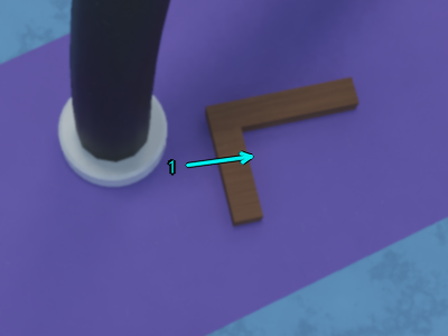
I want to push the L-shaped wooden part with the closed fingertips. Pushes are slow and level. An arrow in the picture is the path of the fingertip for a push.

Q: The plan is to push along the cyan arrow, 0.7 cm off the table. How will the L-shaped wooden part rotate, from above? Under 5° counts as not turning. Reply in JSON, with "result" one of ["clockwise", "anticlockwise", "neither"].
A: {"result": "anticlockwise"}
